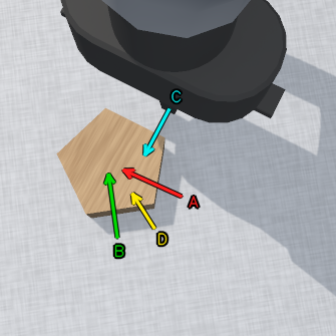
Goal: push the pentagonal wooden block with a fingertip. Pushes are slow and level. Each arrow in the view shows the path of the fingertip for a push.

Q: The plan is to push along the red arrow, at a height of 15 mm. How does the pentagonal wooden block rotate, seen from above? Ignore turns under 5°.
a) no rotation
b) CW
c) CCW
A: a
